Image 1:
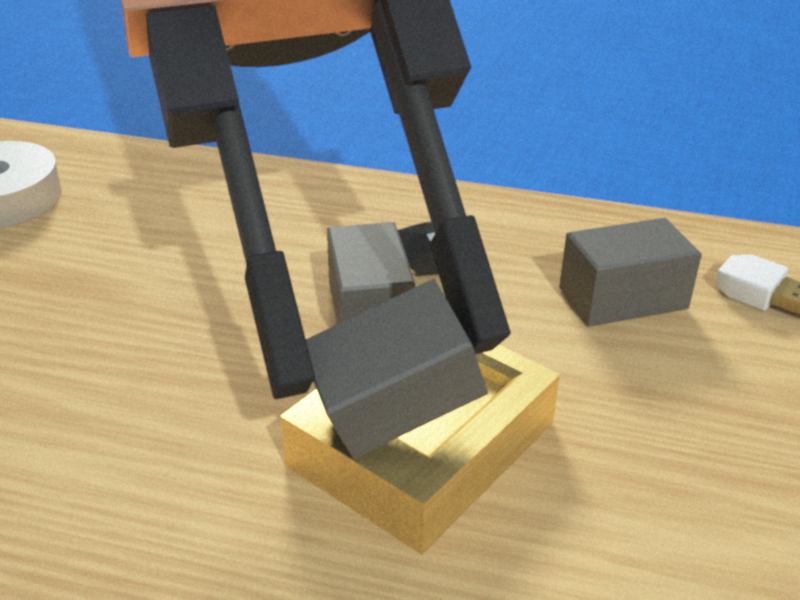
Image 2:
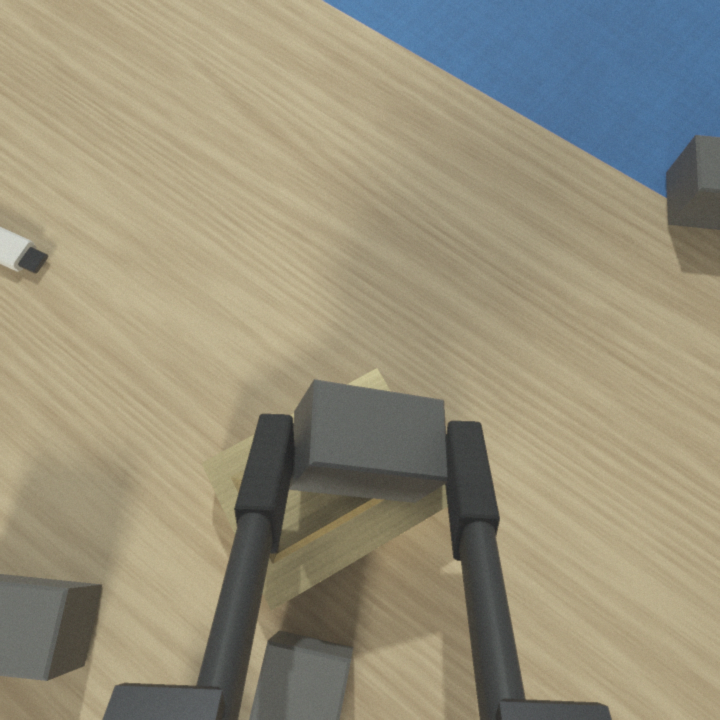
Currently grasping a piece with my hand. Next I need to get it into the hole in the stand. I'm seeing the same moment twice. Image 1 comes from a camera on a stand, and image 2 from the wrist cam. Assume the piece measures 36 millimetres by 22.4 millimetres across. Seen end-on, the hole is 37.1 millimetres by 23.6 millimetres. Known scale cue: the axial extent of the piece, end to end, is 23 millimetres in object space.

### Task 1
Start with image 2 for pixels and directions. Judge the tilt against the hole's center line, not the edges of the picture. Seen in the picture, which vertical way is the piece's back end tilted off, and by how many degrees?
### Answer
Up, 10°
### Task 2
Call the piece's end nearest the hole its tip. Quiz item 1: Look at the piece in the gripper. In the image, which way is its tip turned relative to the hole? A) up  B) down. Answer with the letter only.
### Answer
B
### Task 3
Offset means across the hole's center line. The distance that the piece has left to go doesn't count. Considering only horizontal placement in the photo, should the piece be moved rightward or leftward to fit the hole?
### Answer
It should be moved leftward.
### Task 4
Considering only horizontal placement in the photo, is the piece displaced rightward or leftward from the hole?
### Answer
It's displaced rightward.
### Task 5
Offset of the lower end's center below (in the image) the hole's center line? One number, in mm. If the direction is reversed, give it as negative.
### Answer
-6.3
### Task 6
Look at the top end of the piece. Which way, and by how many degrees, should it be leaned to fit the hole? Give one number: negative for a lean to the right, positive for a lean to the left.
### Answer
+20°
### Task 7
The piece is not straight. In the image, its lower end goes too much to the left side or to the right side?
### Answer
left
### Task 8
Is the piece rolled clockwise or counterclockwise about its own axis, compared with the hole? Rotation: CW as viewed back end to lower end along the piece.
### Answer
clockwise
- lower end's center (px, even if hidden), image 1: [405, 393]
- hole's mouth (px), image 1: [436, 390]
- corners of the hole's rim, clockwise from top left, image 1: [355, 407], [442, 338], [513, 373], [428, 449]
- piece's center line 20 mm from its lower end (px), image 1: [384, 349]
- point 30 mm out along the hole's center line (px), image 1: [440, 297]
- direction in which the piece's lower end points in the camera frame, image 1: [0.24, 0.59, 0.77]
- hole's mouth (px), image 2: [314, 483]
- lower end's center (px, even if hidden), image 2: [353, 457]
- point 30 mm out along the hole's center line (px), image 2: [303, 470]
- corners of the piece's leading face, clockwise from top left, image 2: [296, 415], [408, 431], [410, 500], [291, 487]
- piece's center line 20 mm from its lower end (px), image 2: [378, 433]
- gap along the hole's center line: 7.7 mm
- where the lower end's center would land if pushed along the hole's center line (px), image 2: [354, 461]
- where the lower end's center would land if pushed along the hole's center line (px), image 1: [404, 416]
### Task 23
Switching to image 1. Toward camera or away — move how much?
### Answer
10.4 mm away from the camera.
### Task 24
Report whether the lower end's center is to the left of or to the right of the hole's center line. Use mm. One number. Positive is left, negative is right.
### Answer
7.8
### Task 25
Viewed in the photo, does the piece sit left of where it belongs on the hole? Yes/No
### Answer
Yes
